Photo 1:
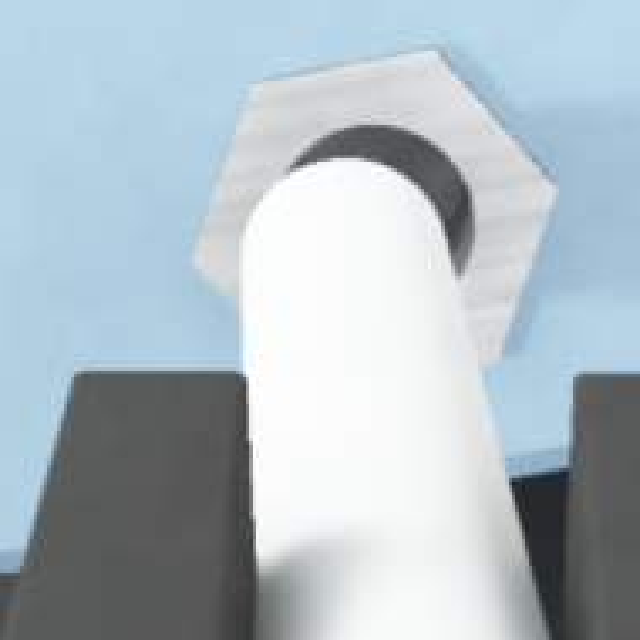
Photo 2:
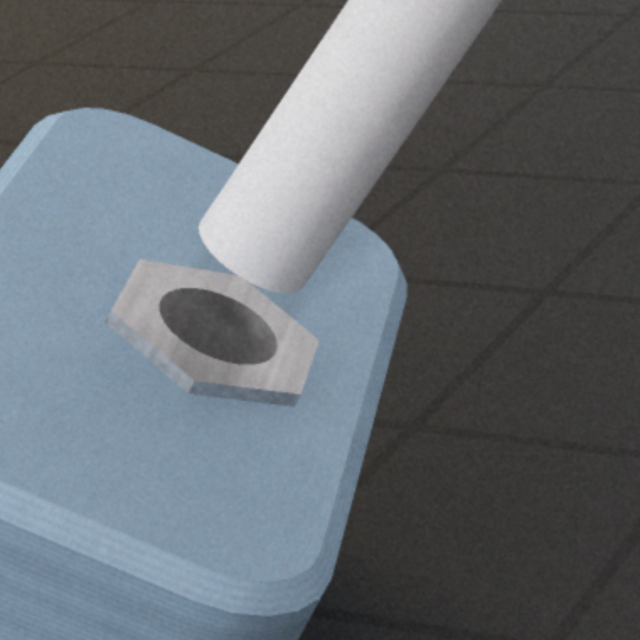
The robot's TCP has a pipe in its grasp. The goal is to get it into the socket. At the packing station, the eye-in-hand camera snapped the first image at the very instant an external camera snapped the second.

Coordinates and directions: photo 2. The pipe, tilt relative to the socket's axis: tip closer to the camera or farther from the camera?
closer

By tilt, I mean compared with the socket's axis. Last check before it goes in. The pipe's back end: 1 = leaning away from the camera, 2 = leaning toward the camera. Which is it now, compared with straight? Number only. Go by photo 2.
1

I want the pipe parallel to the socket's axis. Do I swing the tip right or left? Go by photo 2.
right

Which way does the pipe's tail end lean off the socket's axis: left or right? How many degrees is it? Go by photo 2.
right, 7 degrees

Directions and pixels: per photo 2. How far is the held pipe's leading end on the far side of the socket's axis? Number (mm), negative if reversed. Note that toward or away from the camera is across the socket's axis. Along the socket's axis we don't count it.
-1

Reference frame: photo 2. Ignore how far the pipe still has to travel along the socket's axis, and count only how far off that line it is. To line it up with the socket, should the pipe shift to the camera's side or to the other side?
the other side
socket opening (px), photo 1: [373, 224]
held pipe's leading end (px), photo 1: [344, 257]
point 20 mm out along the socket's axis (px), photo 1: [368, 298]
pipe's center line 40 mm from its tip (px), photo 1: [386, 565]
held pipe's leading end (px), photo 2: [252, 253]
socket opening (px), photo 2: [218, 325]
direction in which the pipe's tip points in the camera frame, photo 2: [-0.57, 0.78, 0.25]
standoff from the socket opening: 9 mm
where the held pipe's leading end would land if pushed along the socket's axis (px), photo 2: [213, 331]
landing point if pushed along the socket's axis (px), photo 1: [348, 226]
